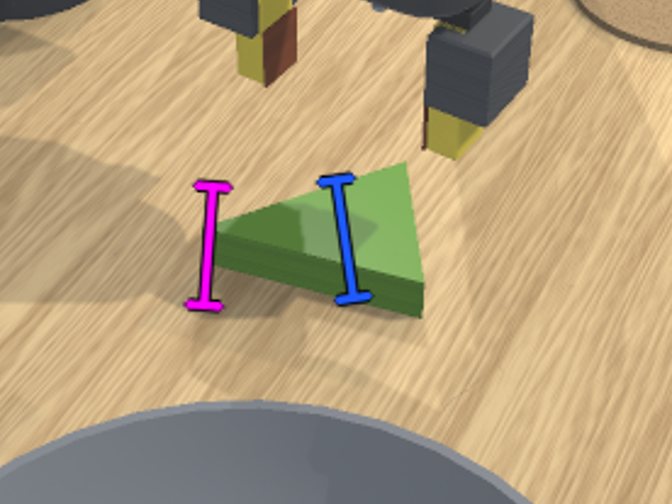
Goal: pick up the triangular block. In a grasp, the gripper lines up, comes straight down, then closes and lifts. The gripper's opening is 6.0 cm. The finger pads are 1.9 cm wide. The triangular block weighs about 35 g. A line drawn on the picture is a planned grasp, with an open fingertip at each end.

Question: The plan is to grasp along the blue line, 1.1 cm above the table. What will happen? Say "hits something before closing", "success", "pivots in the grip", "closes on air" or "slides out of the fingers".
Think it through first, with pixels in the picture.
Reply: Open fingertips: (336, 180) and (353, 298)
Way in: clear.
The fingers overlap it by 0.6 cm from their tips.
Width at the pads: 4.8 cm
Once gripped, the pads press on it about 25° from head-on.
Weight: about 35 g
Center of mass: (343, 240), 0.1 cm horizontally from the middle of where it's gripped
The pads can hold that.
Answer: success
